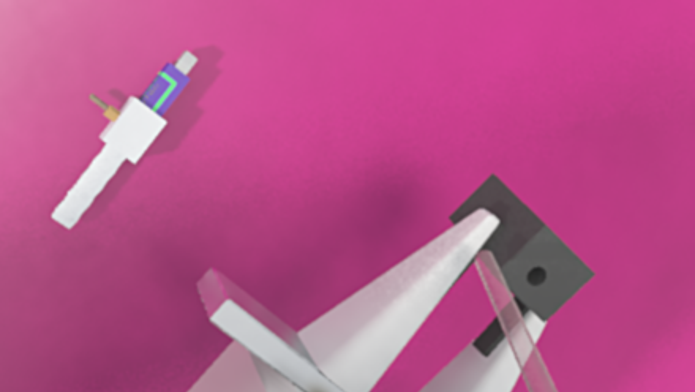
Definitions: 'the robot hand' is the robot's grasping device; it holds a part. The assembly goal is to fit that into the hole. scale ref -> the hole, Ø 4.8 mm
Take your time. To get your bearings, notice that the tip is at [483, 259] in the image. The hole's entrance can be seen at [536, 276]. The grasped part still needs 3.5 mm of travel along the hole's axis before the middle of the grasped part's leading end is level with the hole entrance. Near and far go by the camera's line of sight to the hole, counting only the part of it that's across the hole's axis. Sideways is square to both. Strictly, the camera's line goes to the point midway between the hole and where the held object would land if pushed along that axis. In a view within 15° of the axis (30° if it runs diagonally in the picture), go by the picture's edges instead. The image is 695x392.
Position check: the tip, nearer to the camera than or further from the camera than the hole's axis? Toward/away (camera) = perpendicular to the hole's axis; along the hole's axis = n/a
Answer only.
Nearer
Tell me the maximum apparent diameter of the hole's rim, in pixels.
21 px
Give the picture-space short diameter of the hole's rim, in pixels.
18 px
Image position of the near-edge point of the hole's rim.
[530, 269]
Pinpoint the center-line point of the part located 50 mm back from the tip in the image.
[539, 384]
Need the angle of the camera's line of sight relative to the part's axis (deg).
27°
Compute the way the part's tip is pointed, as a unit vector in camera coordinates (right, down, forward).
[-0.09, -0.39, 0.92]
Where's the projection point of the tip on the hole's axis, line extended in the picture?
[542, 282]
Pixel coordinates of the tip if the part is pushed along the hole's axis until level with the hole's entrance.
[478, 252]
